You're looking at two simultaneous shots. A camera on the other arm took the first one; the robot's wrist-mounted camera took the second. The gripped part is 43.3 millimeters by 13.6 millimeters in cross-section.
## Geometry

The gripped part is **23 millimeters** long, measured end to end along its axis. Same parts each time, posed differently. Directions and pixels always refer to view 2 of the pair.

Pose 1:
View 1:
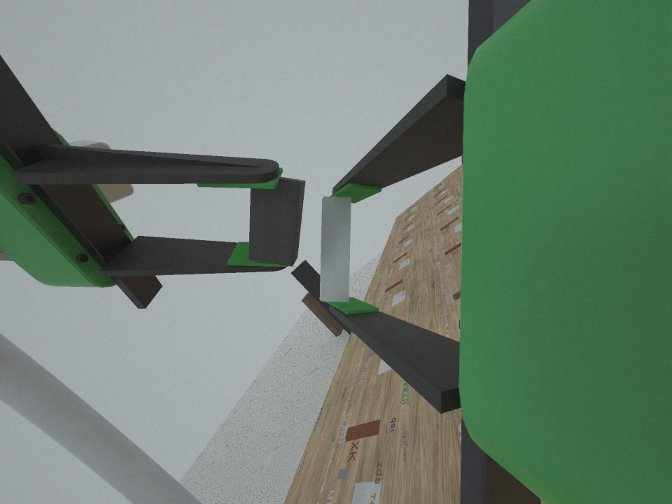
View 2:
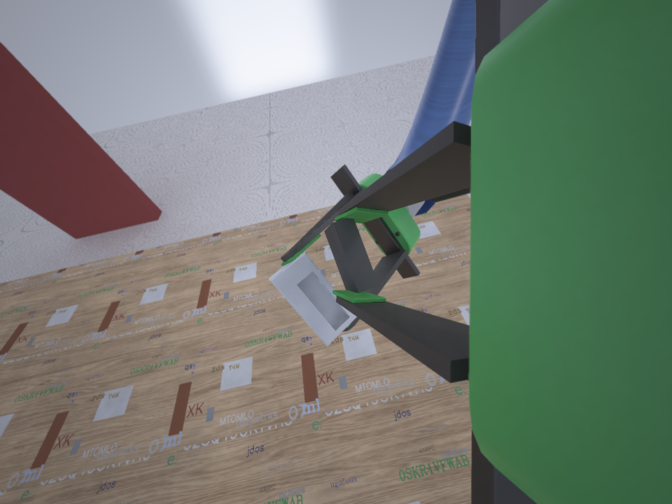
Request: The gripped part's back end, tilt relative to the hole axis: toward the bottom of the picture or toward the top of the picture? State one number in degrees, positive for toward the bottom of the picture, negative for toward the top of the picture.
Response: -4
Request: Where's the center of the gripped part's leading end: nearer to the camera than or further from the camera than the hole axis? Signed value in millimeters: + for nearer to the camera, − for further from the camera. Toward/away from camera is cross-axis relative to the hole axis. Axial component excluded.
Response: -1.9
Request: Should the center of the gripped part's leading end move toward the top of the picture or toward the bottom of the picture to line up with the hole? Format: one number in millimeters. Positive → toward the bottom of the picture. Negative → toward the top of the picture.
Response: 32.5
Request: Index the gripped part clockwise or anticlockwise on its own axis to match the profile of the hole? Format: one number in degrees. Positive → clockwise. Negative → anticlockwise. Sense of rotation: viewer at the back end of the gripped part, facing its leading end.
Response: -20

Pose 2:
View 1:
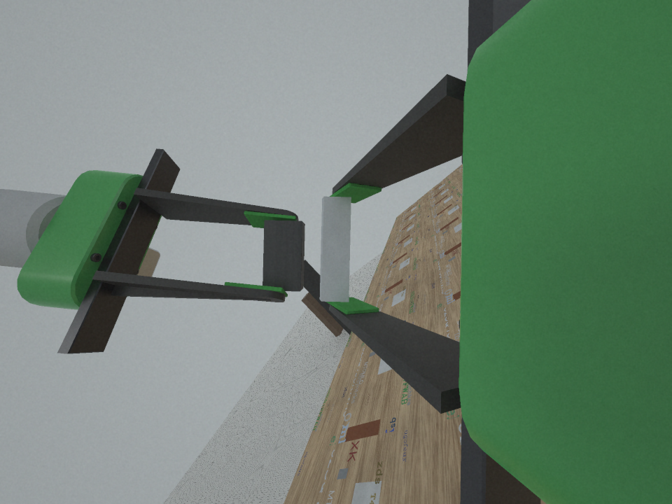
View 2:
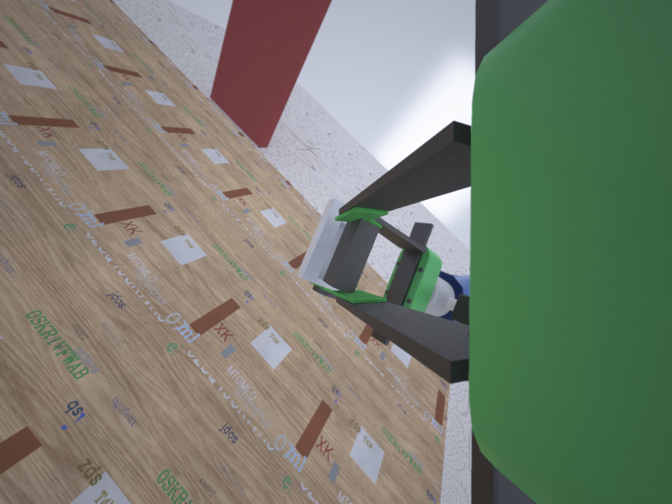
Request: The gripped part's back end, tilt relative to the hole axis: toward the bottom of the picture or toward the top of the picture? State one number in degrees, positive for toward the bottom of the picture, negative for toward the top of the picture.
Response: 0
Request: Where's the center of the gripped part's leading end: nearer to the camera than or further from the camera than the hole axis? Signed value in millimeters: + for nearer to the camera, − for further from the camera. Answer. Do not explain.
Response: 0.1
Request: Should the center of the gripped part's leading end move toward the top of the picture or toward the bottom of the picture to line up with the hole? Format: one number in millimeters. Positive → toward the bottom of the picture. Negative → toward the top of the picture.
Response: -0.1
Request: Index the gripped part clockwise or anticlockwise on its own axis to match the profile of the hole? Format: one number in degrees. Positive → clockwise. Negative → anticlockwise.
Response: 0

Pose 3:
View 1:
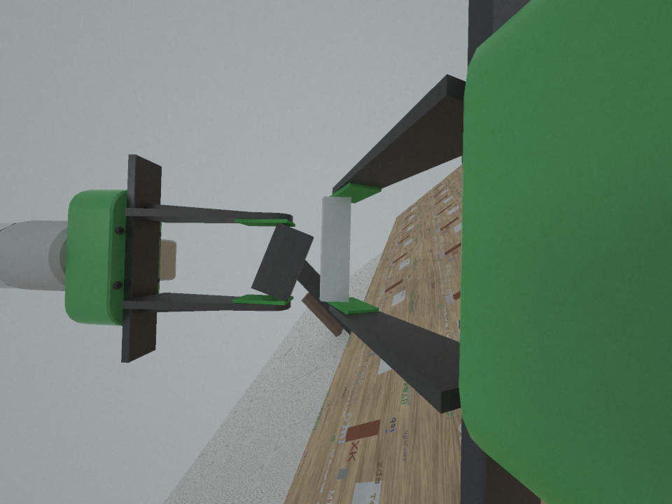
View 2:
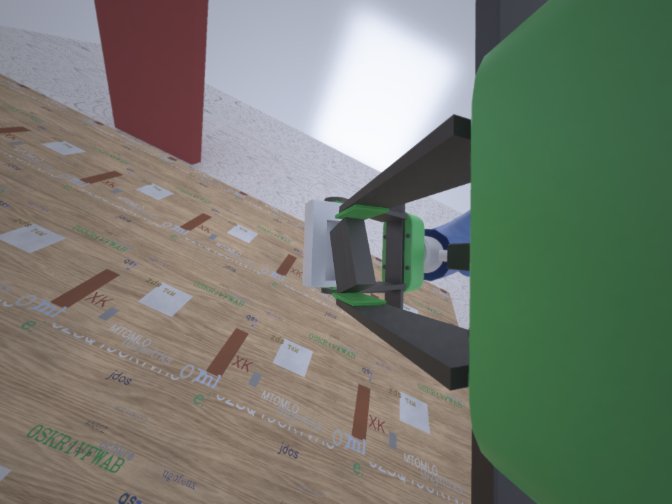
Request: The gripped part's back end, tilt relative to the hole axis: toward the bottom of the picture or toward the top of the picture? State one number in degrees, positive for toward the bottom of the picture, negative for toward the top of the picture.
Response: -20
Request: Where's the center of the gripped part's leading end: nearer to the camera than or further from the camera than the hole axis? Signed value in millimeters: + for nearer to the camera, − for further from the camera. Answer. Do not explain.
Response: 0.8
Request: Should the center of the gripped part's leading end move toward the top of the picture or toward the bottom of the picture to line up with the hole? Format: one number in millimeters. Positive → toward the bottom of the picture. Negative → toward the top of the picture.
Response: -8.0
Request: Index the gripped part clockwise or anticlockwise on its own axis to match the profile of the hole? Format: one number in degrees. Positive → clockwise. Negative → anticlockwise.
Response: 0
